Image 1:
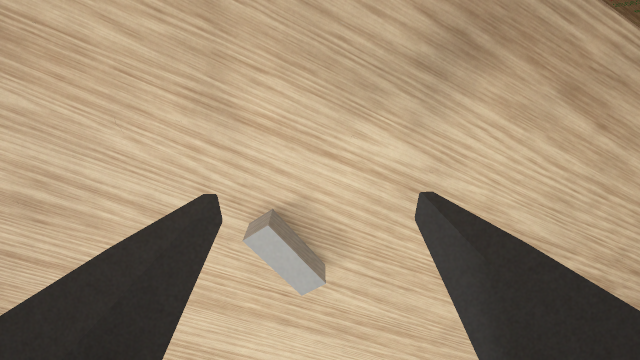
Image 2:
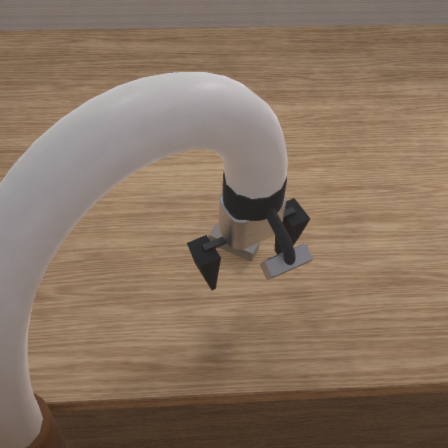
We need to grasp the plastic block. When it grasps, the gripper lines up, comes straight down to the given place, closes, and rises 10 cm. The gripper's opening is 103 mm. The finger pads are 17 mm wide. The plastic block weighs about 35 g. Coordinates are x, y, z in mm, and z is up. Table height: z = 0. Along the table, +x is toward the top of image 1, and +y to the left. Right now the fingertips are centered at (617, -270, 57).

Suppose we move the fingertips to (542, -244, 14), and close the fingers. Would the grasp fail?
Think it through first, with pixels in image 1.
Open fingertips: (222, 256) and (350, 254)
Their height above the table: 14 mm
Way in: clear.
The fingers overlap it by 8 mm from their tips.
Width at the pads: 42 mm
Once gripped, the pads press on it head-on.
Weight: about 35 g
Center of mass: (287, 253), 1 mm horizontally from the middle of where it's gripped
The pads can hold that.
Answer: No.

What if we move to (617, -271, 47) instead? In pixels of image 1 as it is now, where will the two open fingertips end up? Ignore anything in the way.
(227, 197) and (411, 195)

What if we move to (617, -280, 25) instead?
(252, 178) and (414, 177)

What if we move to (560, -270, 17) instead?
(251, 240) and (385, 239)

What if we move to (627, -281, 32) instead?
(249, 168) and (422, 166)
